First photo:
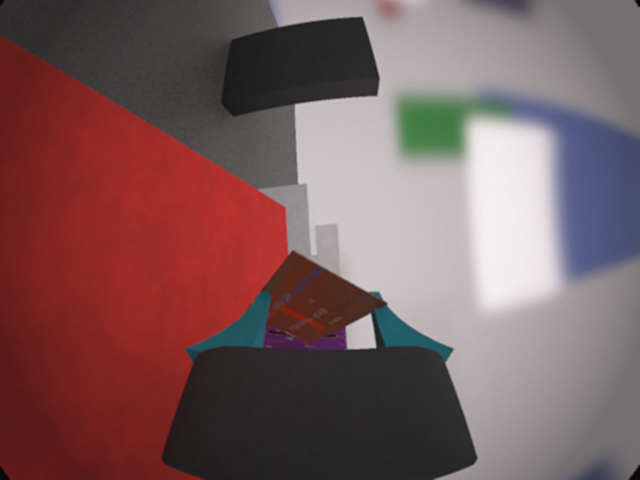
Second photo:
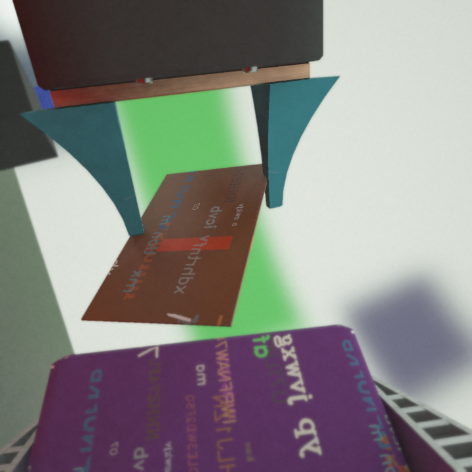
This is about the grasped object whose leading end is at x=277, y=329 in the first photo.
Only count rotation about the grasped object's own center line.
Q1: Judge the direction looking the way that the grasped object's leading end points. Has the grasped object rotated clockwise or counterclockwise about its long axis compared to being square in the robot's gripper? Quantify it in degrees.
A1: 16° clockwise
